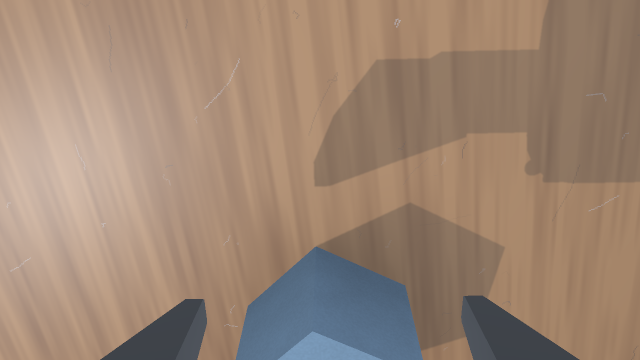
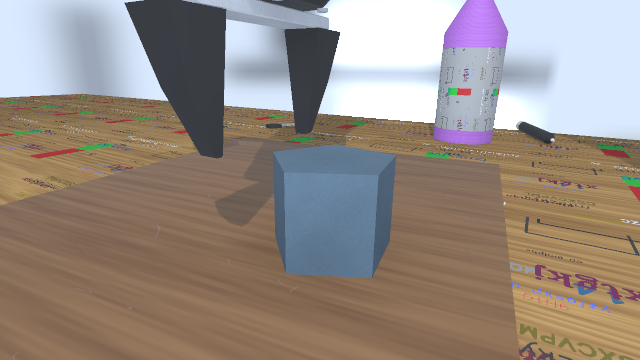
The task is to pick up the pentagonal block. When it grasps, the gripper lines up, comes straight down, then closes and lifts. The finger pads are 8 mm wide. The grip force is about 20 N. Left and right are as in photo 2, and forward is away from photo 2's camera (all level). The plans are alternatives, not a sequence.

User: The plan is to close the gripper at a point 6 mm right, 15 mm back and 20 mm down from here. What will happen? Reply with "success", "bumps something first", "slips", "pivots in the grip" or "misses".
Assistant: slips

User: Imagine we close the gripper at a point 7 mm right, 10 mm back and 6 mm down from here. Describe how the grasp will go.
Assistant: It slips out as the fingers close.

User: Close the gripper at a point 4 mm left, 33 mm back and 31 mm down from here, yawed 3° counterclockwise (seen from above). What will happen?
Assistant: A finger hits the pentagonal block on the way in.

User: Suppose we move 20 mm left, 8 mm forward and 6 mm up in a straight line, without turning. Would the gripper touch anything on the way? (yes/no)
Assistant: no

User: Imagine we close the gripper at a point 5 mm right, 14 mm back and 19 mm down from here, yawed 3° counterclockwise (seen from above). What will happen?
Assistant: A finger catches its edge, and pushes it aside.

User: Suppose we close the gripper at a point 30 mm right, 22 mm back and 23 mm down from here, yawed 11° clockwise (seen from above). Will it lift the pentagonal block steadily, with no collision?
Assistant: Yes
